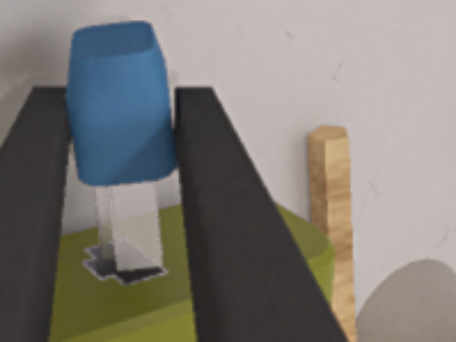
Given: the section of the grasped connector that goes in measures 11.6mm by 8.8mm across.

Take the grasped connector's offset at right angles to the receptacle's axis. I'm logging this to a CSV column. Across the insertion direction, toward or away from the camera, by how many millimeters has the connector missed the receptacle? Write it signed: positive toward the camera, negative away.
3.5

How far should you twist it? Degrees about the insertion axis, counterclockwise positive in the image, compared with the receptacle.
+30

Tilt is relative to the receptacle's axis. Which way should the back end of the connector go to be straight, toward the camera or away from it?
Away from the camera, by 4°.

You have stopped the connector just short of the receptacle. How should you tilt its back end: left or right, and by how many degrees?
Right, 7°

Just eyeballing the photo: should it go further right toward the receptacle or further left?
It should go further left.
